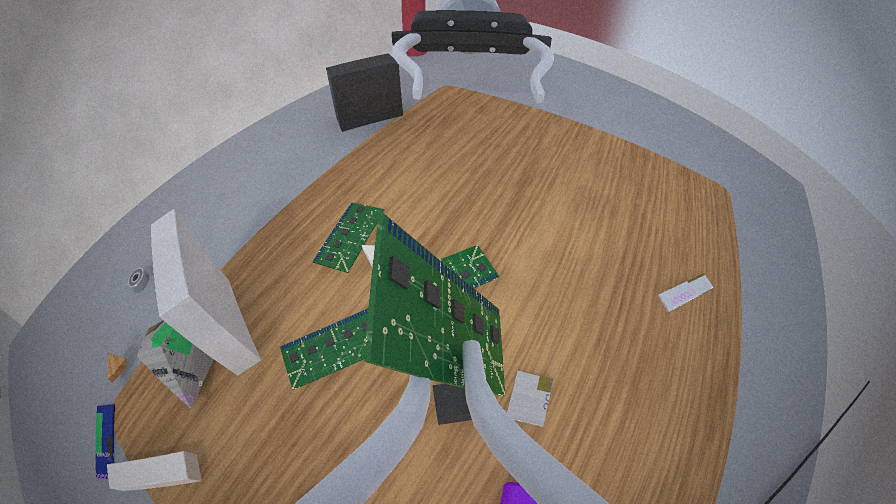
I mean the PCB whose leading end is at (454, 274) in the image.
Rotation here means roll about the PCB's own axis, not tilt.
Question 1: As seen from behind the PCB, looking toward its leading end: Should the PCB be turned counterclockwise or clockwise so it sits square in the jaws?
Clockwise
